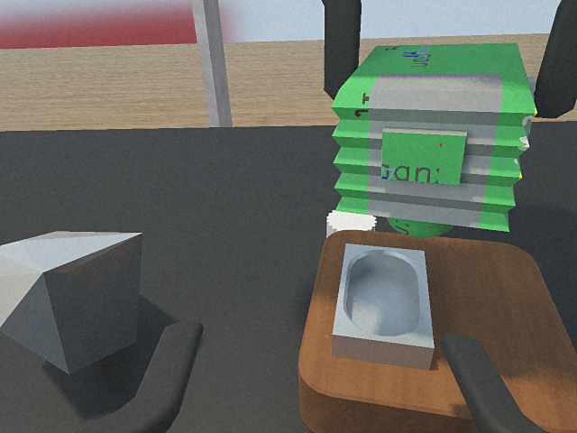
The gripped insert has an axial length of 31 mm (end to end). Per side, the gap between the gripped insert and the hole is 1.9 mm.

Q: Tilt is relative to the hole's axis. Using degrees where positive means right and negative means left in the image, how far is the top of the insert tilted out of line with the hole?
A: -3°
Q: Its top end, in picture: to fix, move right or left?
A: right
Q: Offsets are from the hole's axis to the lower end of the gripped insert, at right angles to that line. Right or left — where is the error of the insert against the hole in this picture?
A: Right
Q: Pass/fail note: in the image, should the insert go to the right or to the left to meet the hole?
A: To the left
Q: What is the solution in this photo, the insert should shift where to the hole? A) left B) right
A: A
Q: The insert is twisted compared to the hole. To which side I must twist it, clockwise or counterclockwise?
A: Counterclockwise
